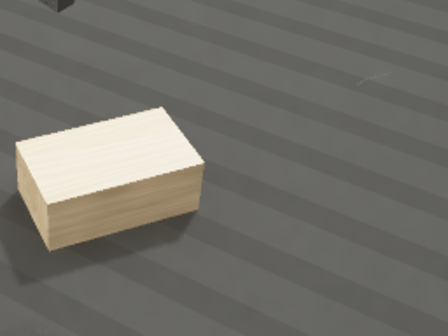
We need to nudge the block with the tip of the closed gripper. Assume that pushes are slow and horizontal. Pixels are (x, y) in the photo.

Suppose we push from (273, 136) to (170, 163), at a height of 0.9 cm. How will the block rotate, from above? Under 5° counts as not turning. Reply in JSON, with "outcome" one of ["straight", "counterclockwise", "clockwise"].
{"outcome": "straight"}
